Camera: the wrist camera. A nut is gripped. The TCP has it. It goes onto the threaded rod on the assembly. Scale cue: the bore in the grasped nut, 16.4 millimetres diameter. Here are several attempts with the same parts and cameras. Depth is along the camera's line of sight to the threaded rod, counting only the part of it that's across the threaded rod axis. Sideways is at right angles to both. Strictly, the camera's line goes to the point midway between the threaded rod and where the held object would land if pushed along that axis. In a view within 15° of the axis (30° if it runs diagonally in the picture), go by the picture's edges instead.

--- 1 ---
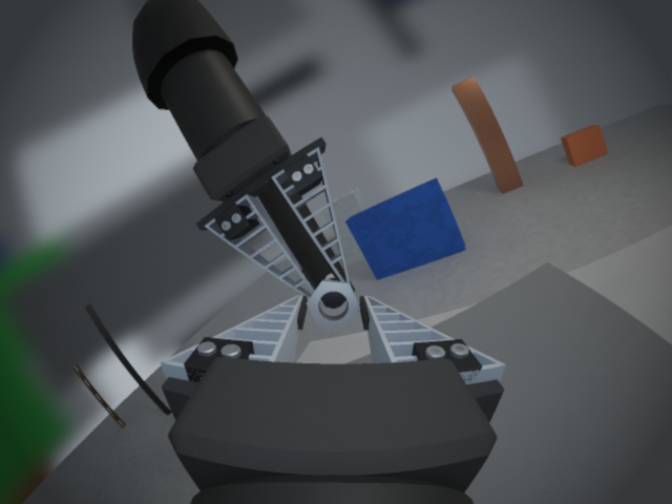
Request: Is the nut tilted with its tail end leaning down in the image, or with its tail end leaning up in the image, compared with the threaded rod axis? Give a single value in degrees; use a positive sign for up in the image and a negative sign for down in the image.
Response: 1

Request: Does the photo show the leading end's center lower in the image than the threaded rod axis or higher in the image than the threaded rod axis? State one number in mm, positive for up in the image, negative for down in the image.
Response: -2.4

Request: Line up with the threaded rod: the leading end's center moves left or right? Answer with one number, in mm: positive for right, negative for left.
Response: 0.0

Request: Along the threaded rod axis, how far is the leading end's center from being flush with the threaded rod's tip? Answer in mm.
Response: Can't tell exactly when looking along the axis: about 0 to 16 mm. A look from the side would settle it.

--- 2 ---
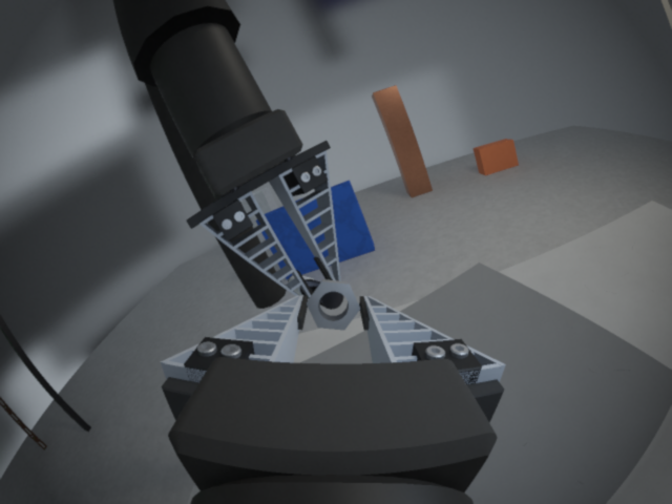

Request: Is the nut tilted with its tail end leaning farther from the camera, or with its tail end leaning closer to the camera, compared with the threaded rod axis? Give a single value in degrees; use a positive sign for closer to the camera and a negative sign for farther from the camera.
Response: 19

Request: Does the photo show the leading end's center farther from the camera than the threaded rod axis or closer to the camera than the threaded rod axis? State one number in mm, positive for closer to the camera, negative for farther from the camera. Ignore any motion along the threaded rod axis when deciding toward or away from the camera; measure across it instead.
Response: 3.3

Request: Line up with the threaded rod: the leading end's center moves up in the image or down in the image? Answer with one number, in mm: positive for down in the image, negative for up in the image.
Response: -2.4

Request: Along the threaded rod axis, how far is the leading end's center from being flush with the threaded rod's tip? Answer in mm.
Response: 11.9 mm

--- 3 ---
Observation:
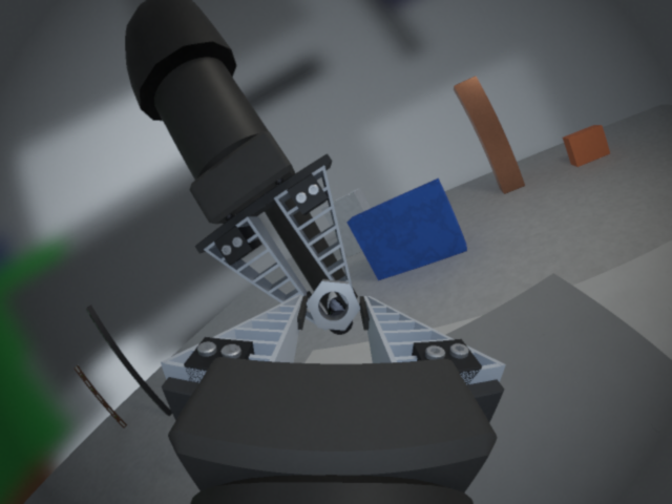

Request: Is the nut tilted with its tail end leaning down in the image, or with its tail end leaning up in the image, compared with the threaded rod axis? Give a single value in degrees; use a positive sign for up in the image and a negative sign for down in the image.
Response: 0

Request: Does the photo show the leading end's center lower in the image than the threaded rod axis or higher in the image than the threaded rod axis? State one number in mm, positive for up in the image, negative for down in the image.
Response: 12.6

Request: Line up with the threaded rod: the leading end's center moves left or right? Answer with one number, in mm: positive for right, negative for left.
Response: 3.8

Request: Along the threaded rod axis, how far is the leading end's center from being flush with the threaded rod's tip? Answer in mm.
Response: Can't tell exactly when looking along the axis: about 0 to 7 mm. A look from the side would settle it.

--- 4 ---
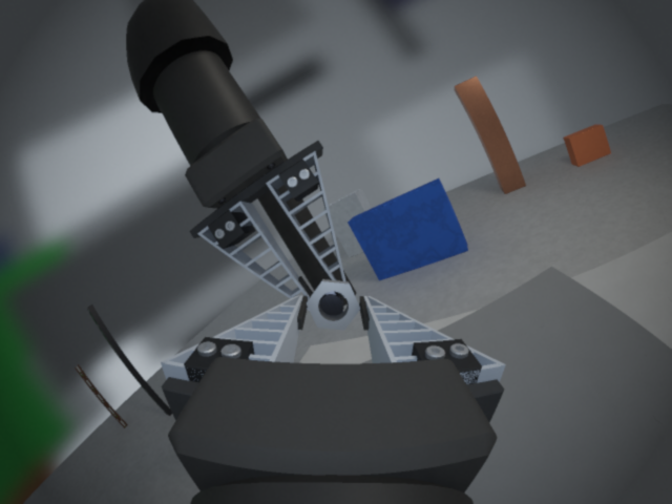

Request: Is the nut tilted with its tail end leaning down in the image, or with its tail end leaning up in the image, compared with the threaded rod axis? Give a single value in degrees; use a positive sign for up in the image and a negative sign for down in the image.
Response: -1

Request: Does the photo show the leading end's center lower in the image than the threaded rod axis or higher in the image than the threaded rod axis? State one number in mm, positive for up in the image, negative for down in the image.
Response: 3.1

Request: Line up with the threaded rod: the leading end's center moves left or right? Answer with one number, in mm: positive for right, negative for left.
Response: -1.6

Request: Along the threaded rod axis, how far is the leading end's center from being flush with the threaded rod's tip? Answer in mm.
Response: Can't tell exactly when looking along the axis: about 0 to 9 mm. A look from the side would settle it.

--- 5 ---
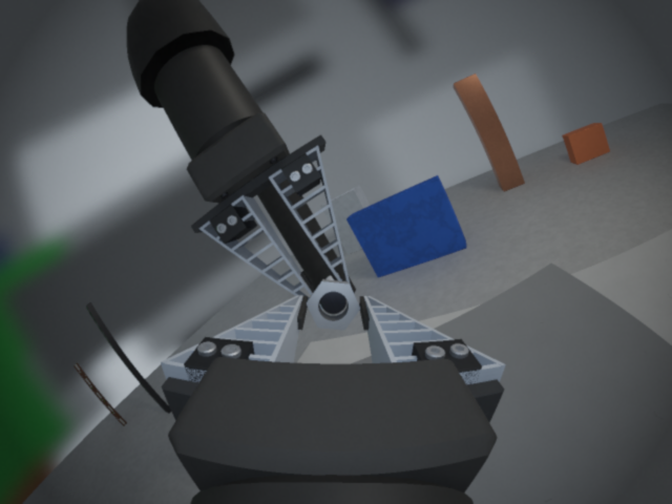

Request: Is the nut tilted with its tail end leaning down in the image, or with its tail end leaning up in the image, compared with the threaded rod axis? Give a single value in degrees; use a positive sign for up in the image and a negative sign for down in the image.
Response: 0

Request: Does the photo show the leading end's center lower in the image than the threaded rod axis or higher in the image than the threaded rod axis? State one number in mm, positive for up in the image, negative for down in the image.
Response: 0.0

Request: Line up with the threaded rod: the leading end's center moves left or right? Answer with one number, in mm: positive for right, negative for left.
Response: 0.0

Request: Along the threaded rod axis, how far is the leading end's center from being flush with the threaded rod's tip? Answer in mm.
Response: Can't tell exactly when looking along the axis: about 0 to 8 mm. A look from the side would settle it.

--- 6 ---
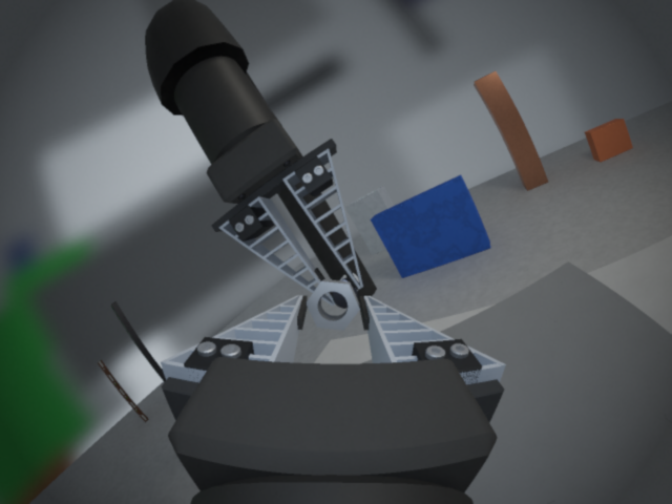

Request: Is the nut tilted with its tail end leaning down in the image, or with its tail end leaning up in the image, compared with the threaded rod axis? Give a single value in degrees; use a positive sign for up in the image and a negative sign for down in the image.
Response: 0

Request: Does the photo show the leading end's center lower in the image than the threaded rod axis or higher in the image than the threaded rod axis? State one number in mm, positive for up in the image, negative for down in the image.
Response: -2.0

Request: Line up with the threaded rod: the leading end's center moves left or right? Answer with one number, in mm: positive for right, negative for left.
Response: 5.2

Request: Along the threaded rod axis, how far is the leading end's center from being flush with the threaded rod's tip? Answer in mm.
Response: Can't tell exactly when looking along the axis: about 0 to 18 mm. A look from the side would settle it.

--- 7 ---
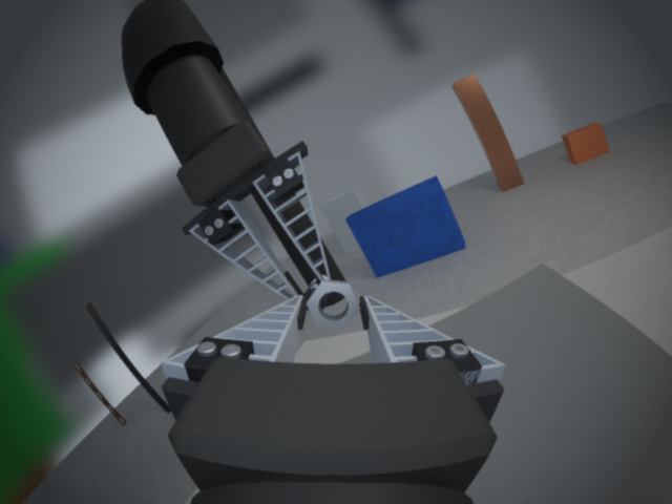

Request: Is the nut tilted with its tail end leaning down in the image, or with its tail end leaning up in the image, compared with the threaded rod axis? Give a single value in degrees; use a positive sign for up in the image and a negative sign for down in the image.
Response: 0

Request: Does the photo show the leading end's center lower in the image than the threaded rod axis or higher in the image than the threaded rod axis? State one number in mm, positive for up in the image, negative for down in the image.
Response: 0.5

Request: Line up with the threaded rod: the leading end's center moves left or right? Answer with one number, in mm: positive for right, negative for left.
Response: -11.6

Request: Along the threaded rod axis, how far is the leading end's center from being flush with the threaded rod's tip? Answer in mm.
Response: Can't tell exactly when looking along the axis: about 0 to 16 mm. A look from the side would settle it.

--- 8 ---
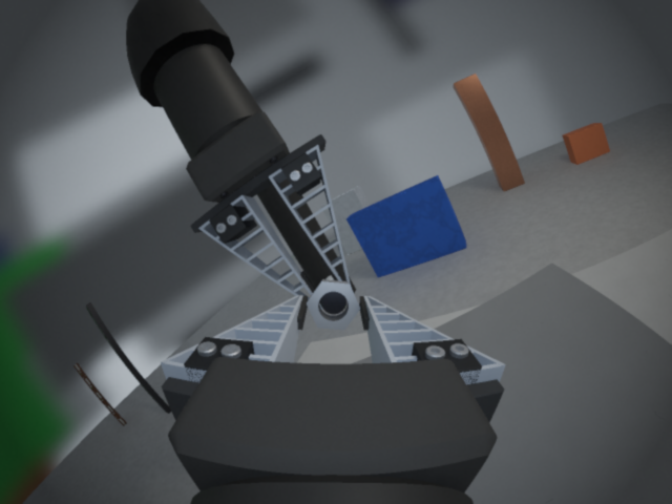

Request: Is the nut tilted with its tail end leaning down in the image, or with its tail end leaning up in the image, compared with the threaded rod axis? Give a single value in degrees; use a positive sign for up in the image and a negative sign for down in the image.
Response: 0

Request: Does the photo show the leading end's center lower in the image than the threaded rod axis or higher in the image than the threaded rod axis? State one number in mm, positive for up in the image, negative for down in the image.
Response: -0.1

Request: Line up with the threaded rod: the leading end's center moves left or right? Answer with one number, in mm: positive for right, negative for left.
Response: 0.1

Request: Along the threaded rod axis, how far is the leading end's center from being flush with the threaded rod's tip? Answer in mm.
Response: Can't tell exactly when looking along the axis: about 0 to 7 mm. A look from the side would settle it.
